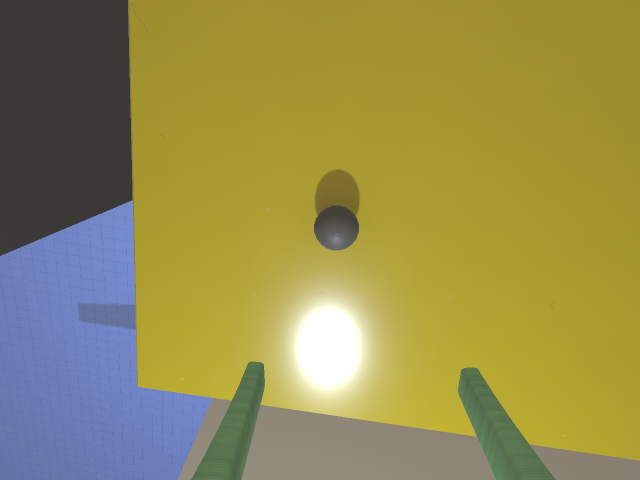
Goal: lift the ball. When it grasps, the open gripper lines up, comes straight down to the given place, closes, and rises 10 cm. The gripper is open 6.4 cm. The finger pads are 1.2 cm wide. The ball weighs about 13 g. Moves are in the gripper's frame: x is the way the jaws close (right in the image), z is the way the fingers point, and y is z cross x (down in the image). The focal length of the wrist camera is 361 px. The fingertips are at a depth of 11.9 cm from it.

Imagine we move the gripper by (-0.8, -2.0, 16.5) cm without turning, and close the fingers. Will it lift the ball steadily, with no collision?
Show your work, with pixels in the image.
Open fingertips: (293, 202) and (379, 203)
Their height above the table: 1.8 cm
Way in: clear.
The fingers overlap it by 0.9 cm from their tips.
They only catch its edge, so the first finger pushes it aside.
Answer: No.
